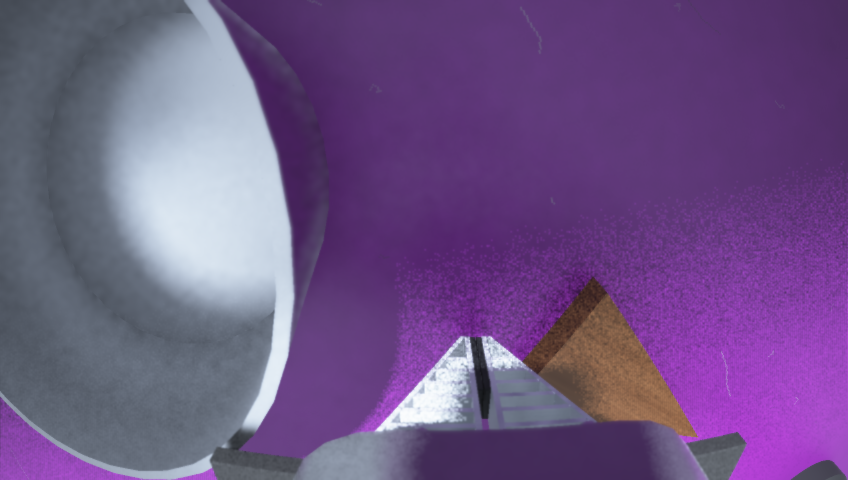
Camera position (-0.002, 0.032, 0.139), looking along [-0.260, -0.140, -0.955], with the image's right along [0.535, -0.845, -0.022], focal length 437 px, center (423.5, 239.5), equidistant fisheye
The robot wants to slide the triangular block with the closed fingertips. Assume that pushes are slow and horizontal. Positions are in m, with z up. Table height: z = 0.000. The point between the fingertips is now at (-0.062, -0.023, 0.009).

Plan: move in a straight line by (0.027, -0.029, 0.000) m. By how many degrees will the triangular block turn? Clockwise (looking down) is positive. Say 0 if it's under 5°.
18
